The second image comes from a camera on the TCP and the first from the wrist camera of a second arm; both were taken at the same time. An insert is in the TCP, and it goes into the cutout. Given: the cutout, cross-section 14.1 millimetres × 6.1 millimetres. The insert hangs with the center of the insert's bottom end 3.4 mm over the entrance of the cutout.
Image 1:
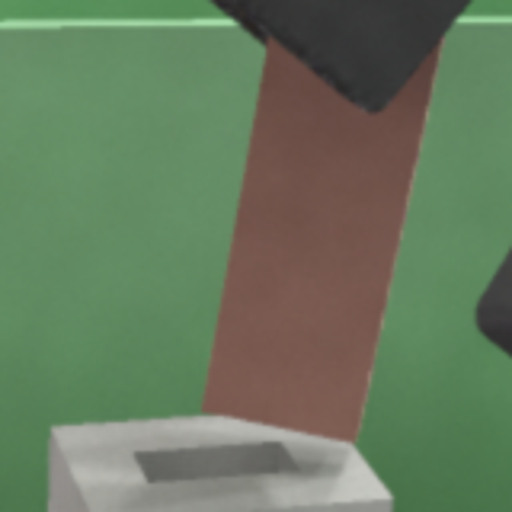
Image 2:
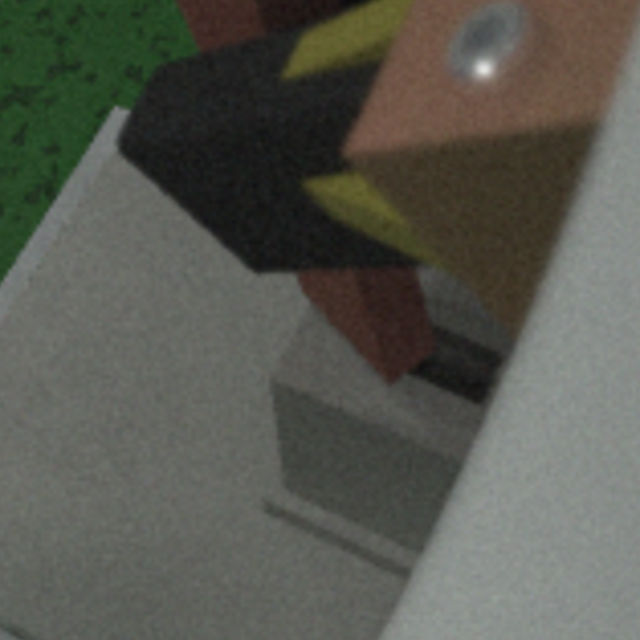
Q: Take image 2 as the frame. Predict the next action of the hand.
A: Swing the insert's rear end 9° right, pivoting on its tip. Roll it 26° counterclockwise, as seen from its rear end. Move the insert 6.1 mm right and 1.5 mm toward the camera. Then slide it straight in.
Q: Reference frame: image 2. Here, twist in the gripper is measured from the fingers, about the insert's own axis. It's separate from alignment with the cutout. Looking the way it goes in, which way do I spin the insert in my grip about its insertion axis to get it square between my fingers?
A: Counterclockwise
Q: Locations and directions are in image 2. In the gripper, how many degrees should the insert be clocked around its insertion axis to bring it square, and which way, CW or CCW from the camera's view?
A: 26° CCW
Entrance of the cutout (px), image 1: [215, 461]
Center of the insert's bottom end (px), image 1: [281, 417]
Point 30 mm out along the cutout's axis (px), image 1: [239, 139]
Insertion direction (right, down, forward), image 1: [0.00, 0.87, 0.48]
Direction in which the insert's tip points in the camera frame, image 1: [-0.12, 0.91, 0.40]
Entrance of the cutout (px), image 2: [429, 352]
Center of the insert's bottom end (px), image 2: [368, 320]
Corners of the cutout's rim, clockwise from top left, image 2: [377, 301], [505, 355], [482, 406], [352, 350]
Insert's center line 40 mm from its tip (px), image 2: [272, 51]
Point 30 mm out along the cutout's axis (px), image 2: [435, 166]
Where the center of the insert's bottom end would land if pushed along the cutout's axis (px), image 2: [368, 337]
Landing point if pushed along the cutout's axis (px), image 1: [278, 451]
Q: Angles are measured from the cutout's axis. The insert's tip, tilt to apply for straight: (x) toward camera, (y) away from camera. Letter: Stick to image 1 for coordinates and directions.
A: y
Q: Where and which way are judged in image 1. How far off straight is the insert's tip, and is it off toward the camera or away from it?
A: 6°, toward the camera
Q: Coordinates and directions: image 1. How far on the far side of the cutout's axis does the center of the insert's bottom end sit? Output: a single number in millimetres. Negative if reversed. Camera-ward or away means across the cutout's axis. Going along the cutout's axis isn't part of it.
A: 3.0
